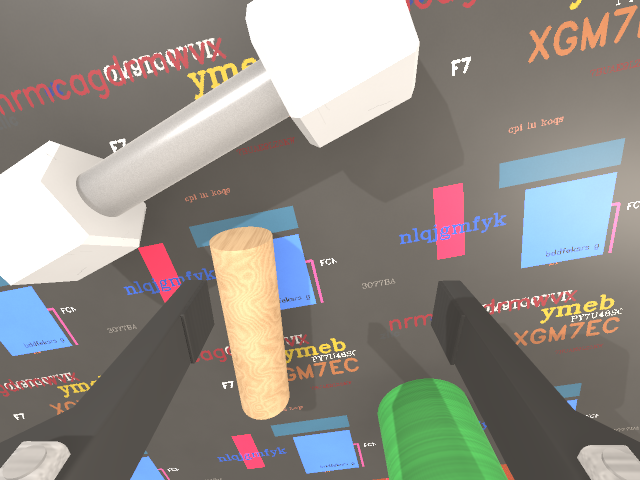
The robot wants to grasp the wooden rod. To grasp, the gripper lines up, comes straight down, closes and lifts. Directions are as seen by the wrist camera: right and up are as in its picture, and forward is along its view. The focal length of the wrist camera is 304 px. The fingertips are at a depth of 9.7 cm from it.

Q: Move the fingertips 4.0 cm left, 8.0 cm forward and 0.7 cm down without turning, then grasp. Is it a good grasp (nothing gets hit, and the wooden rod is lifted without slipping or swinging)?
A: Yes.
